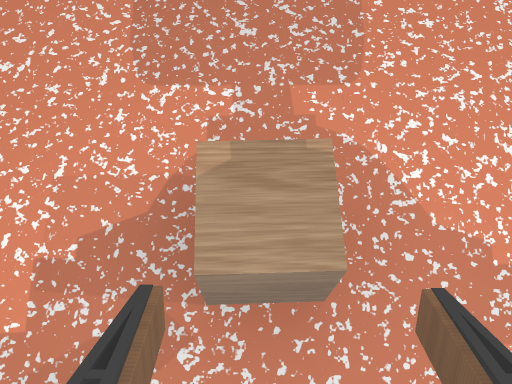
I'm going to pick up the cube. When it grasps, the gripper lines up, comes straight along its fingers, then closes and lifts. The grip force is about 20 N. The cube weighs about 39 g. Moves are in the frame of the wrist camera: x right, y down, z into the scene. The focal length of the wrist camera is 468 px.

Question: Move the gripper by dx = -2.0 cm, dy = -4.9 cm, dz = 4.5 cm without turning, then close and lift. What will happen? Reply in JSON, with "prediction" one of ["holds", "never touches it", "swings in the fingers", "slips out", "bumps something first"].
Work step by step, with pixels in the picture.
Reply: Open fingertips: (129, 123) and (308, 126)
Their height above the table: 2.9 cm
Way in: a finger hits the cube at (323, 161).
Answer: {"prediction": "bumps something first"}

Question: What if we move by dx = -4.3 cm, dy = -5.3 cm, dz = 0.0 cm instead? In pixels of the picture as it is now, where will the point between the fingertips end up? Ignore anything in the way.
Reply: (105, 78)

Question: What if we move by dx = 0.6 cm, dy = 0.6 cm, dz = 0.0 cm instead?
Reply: (317, 334)

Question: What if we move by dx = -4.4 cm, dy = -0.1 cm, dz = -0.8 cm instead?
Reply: (90, 314)

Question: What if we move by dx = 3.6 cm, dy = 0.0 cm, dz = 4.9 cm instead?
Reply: (387, 272)
